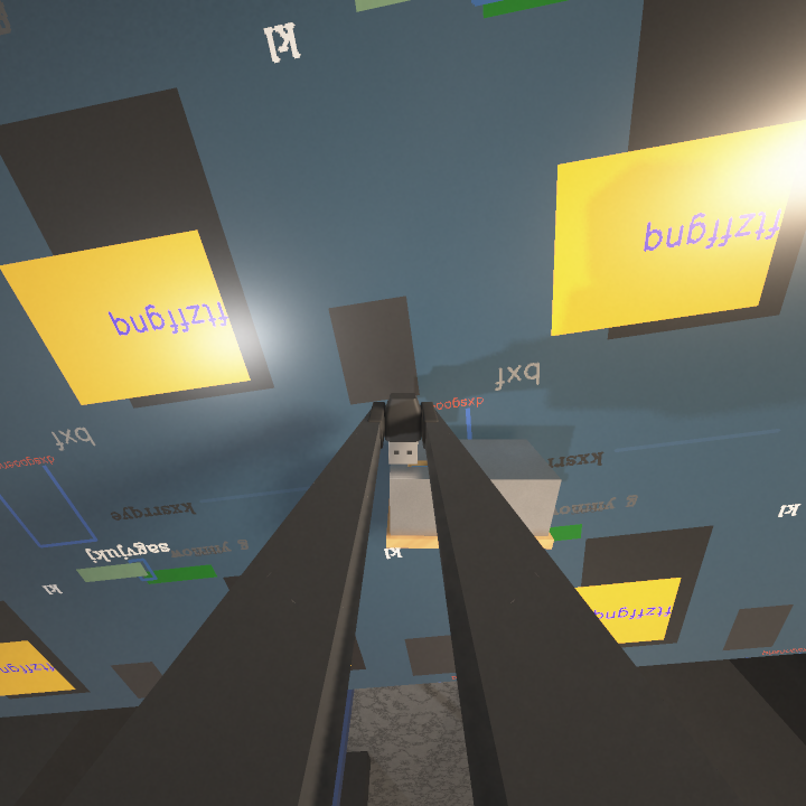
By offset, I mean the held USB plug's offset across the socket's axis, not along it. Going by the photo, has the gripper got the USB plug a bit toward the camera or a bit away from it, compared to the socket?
A bit toward the camera, 3.1 mm.

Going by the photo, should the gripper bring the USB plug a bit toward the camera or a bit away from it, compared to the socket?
A bit away from the camera, 3.1 mm.

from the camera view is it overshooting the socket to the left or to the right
to the left
